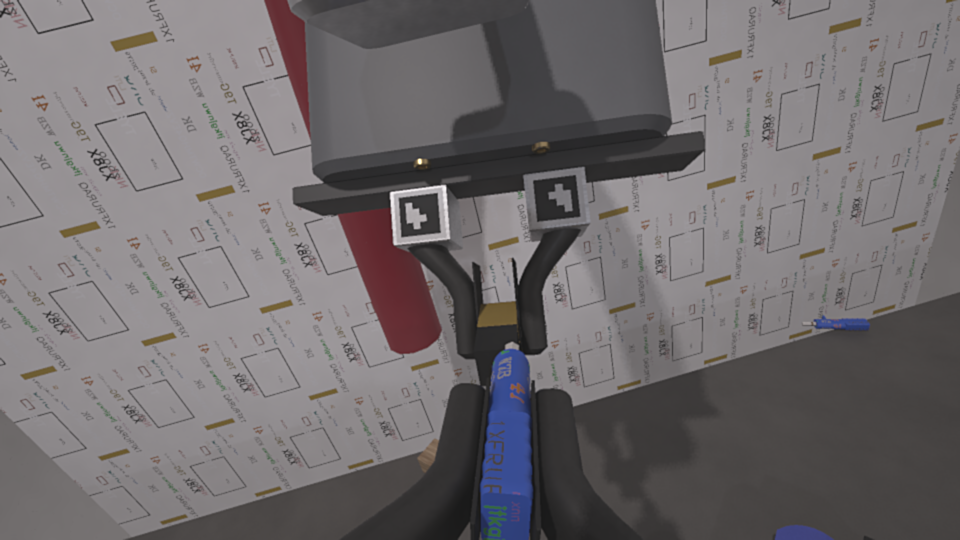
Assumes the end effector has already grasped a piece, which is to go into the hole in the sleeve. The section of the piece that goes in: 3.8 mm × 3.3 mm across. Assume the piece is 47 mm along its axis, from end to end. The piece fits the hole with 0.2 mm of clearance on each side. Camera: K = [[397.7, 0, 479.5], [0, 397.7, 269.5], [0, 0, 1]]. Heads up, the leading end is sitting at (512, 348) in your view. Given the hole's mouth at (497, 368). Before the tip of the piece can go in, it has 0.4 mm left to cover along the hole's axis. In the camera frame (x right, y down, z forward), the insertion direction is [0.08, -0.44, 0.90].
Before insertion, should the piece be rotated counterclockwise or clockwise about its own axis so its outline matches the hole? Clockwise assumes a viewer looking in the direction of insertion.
Counterclockwise

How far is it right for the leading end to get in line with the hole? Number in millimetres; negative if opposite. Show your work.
Leading end at (512, 348), hole at (497, 368)
Gap along the axis ≈ 0.4 mm
Pushed straight in, it lands at (512, 347)
Its miss has a component of 13.3 px right
Scale that way ≈ 3.91 px/mm
Offset = 13.3 / 3.91 = 3.4 mm
Answer: -3.4

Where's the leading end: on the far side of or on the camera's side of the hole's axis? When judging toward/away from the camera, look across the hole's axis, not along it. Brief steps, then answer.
Leading end at (512, 348), hole at (497, 368)
Gap along the axis ≈ 0.4 mm
Pushed straight in, it lands at (512, 347)
Its miss has a component of 21.6 px towards the camera
Scale that way ≈ 3.13 px/mm
Offset = 21.6 / 3.13 = 6.9 mm
Answer: Camera's side

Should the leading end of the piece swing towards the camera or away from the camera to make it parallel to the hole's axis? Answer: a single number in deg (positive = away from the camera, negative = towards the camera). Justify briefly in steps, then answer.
If it were straight, the piece would be seen about 37° from end-on
It's seen about 30° from end-on
Its back end leans 37 - 30 = 7° towards the camera, so its leading end points away from the camera
Answer: -7

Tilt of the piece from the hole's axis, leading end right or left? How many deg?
Right, 1°

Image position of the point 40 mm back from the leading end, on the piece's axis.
(506, 478)

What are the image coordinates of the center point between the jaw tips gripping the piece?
(509, 403)

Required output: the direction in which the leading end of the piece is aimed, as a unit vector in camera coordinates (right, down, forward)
[0.10, -0.33, 0.94]
